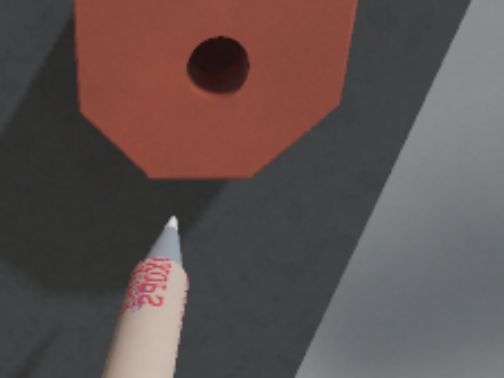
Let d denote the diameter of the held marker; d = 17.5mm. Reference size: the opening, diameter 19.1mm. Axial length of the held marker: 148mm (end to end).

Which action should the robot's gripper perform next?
Tilt the held marker's back end 5 deg to the right and 4 deg toward the viewer, pivoting on its leading end. Move the held marker 14 mm to the right and 49 mm toward the viewer. Then guide it straight in.
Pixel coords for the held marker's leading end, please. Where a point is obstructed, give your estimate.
[173, 218]
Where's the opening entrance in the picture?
[217, 69]
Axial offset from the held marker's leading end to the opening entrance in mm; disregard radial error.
Hard to tell from nearly end-on: roughly 0 to 12 mm. A side view would help.
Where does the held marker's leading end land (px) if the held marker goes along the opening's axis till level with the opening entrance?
[173, 215]
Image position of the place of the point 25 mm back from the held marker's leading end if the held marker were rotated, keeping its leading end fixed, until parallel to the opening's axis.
[171, 252]
